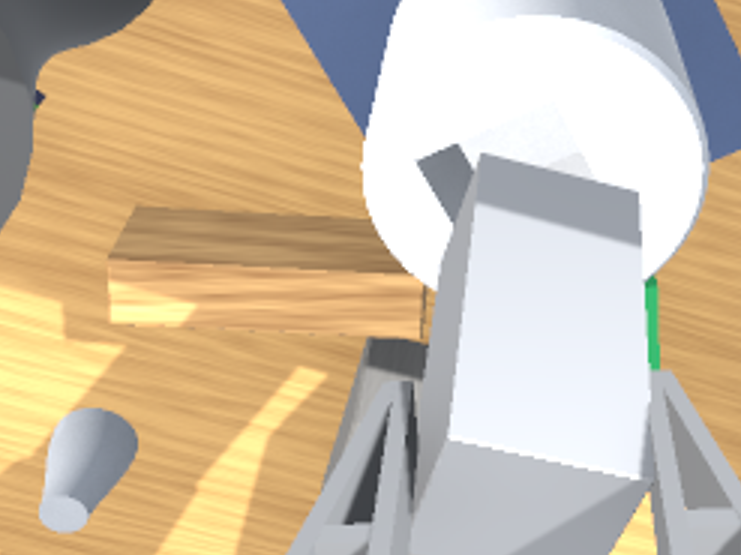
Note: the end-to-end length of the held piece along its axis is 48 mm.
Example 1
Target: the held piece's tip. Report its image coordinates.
(537, 226)

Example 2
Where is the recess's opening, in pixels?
(517, 190)

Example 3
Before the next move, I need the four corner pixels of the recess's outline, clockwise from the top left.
(414, 161), (553, 100), (618, 219), (483, 276)

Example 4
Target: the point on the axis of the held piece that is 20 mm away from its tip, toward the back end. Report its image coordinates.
(531, 330)

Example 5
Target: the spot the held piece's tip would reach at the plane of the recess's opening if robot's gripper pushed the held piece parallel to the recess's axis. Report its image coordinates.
(534, 167)

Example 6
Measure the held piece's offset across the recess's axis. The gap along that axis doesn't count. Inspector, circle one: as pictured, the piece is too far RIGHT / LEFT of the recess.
Right

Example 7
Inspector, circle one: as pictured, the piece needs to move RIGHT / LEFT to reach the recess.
Left

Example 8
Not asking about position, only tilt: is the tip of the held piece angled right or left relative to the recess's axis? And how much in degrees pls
4° right

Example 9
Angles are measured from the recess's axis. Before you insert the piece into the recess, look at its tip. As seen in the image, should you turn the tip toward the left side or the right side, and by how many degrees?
The left side, 4 degrees

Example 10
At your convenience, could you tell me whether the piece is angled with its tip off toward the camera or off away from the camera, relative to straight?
Toward

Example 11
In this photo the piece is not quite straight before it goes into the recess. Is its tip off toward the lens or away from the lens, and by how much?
Toward the lens, 11°

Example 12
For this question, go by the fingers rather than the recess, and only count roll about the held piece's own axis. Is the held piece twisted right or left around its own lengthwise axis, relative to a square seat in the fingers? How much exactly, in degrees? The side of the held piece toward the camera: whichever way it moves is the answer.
19° right

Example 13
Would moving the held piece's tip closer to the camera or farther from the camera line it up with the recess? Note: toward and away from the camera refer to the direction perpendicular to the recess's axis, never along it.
farther

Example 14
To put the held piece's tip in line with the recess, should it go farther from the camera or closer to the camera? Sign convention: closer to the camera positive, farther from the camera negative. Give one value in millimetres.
-4

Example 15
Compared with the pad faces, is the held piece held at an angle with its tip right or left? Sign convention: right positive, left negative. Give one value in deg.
4

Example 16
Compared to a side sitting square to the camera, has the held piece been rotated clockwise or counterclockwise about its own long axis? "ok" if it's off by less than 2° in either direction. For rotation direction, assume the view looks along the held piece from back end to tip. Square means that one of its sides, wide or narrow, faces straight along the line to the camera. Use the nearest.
clockwise
